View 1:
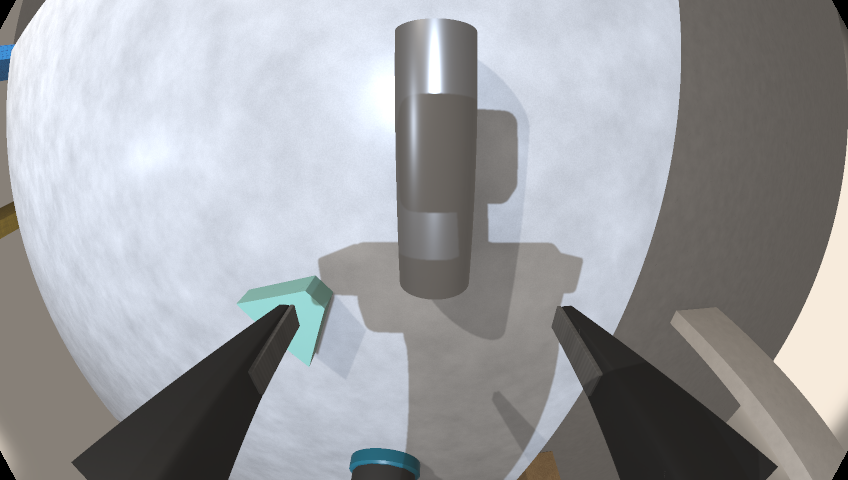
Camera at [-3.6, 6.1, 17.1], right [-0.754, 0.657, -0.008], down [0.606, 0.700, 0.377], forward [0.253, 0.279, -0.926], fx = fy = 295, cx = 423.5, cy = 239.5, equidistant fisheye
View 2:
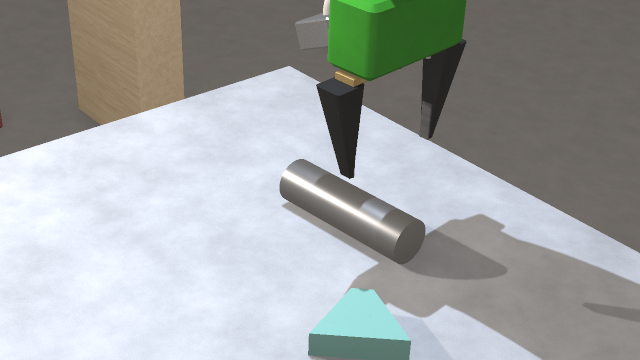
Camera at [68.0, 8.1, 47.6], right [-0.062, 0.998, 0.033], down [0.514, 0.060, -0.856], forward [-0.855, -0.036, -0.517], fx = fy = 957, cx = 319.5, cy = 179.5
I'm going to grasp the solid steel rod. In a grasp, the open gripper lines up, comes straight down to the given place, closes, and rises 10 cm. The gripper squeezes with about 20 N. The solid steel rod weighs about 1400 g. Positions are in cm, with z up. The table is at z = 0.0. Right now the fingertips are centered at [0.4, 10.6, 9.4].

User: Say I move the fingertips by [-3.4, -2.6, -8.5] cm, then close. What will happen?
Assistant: It's held firmly, and lifts cleanly.
